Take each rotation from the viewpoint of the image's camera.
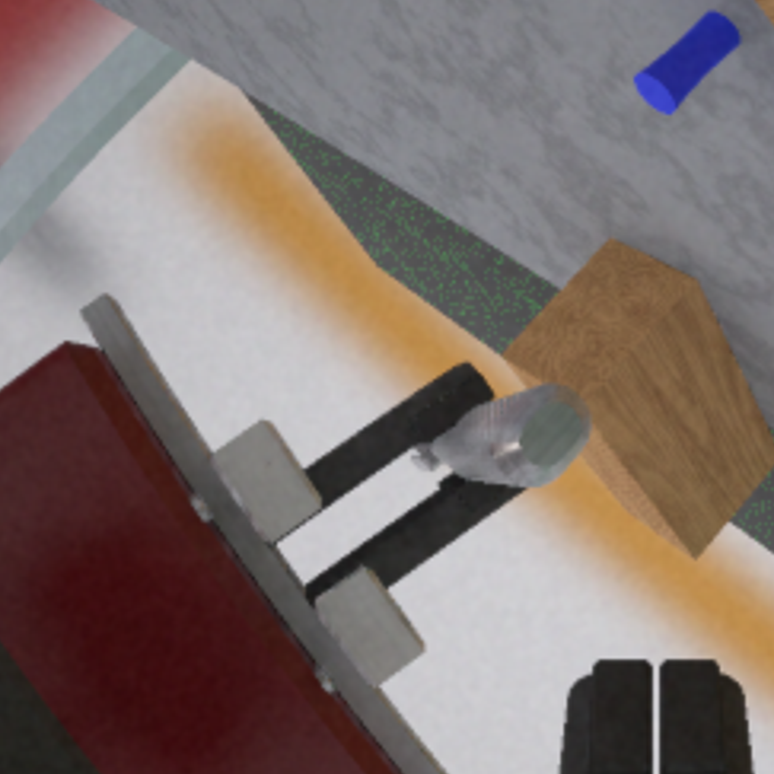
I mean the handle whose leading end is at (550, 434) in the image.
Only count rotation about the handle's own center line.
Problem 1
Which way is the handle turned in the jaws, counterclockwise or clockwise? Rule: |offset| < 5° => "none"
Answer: counterclockwise

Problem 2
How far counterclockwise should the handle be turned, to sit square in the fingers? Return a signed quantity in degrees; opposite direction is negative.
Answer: -14
